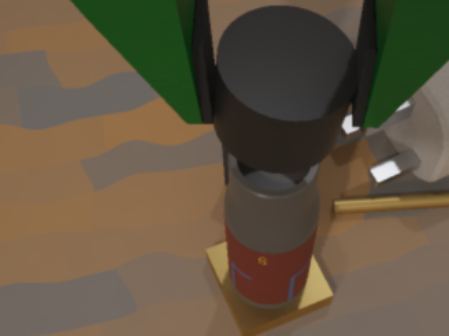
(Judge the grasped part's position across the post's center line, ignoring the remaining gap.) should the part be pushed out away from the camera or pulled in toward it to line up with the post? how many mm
pushed out away from the camera, 3.8 mm

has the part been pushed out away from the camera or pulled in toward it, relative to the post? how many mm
pulled in toward the camera, 3.8 mm

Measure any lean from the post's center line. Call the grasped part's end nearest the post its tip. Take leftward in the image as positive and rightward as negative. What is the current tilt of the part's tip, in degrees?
6°
